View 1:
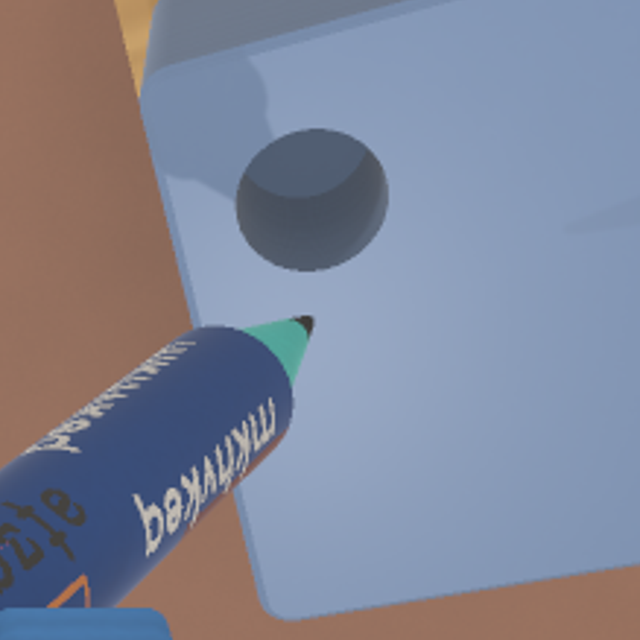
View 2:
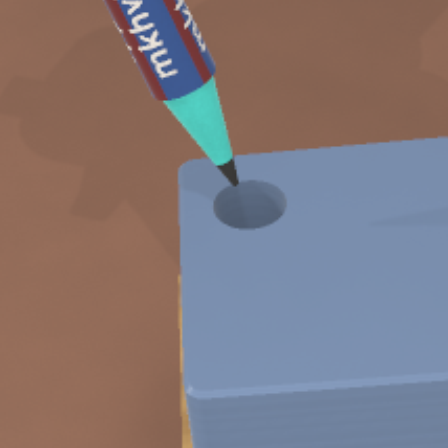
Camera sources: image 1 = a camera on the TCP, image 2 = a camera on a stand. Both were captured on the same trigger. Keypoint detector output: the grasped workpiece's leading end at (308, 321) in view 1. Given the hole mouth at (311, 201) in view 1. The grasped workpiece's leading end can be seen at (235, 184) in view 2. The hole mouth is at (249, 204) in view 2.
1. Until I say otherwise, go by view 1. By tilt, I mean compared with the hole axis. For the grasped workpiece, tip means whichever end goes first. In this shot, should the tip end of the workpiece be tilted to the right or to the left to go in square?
It should be tilted to the left.
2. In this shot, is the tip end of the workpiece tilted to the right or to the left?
It's tilted to the right.
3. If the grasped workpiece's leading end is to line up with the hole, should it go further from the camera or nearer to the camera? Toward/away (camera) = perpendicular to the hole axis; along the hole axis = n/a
Nearer
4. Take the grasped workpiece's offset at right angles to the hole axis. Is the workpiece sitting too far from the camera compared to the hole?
Yes
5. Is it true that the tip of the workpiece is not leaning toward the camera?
Yes
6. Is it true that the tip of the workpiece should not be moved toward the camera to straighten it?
No
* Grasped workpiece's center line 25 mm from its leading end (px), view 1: (212, 403)
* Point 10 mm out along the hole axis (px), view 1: (316, 235)
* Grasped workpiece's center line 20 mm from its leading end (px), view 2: (191, 95)
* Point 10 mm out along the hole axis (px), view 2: (246, 164)
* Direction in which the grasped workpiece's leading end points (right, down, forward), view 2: [0.42, 0.79, 0.44]
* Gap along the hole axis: 11.7 mm
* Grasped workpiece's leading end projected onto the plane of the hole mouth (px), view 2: (240, 231)
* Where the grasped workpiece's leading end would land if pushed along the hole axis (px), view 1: (303, 277)
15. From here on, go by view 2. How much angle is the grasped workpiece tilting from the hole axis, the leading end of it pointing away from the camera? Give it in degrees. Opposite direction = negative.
-10
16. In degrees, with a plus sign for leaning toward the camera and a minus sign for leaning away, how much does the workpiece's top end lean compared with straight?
-10°
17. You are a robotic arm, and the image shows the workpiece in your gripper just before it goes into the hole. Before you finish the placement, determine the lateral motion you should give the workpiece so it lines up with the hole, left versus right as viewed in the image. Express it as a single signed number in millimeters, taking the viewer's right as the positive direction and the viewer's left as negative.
+2.3 mm
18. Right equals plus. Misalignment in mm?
-2.3 mm
